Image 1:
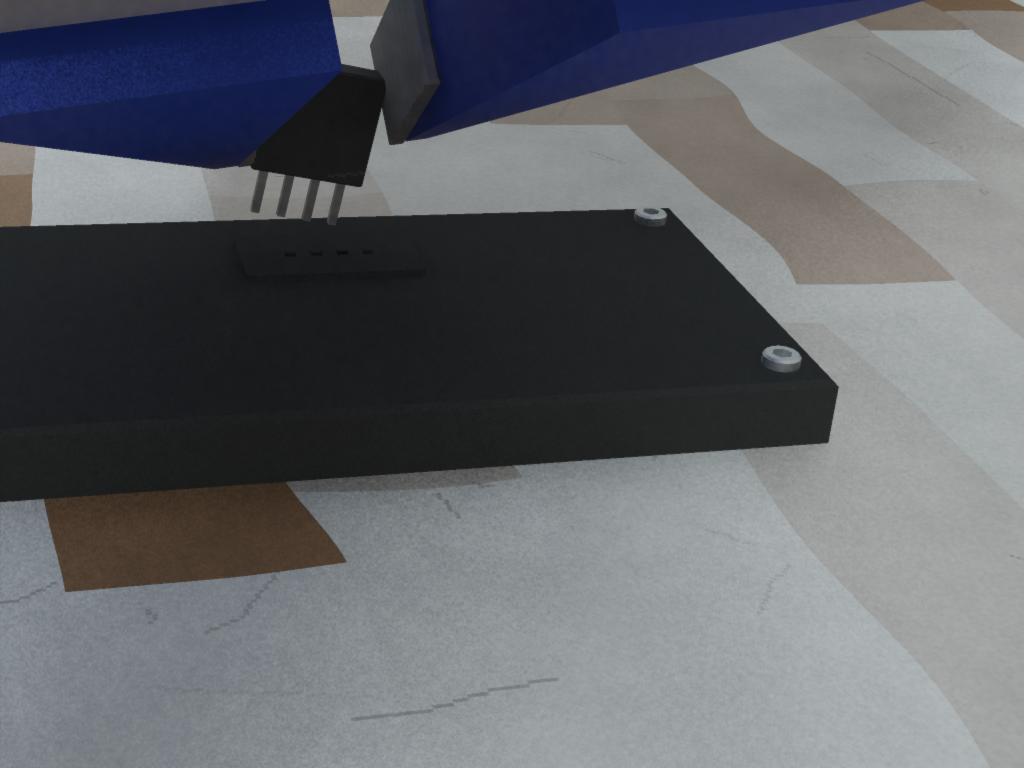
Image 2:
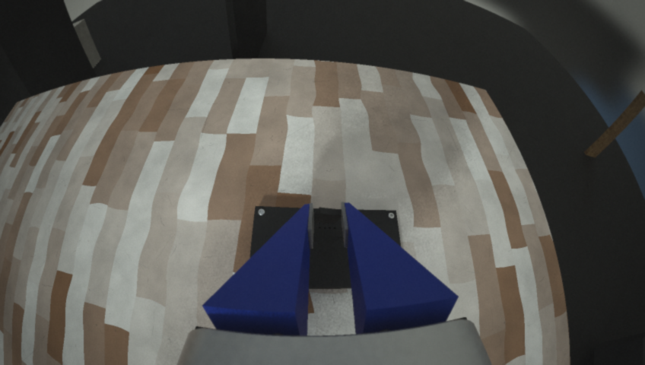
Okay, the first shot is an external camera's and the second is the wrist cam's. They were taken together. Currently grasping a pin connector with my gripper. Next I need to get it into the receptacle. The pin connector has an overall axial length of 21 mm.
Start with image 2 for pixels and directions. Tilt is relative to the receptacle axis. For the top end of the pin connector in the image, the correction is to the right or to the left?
left
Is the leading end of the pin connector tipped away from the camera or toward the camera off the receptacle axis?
Toward
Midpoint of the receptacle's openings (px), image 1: (329, 252)
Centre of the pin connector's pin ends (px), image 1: (293, 217)
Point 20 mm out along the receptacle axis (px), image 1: (333, 109)
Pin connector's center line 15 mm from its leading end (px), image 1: (318, 110)
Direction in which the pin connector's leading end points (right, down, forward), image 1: [-0.27, 0.88, 0.38]
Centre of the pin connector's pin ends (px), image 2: (321, 223)
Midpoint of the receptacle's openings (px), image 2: (327, 227)
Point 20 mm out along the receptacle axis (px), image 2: (330, 217)
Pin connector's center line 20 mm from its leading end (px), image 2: (330, 212)
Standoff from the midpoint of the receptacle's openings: 0.46 cm
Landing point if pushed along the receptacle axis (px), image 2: (320, 225)
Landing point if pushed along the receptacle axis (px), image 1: (292, 249)
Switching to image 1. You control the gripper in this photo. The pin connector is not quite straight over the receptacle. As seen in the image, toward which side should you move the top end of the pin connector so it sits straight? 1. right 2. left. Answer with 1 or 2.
2
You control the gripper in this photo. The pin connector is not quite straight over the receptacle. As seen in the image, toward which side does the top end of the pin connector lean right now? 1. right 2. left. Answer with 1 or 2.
1
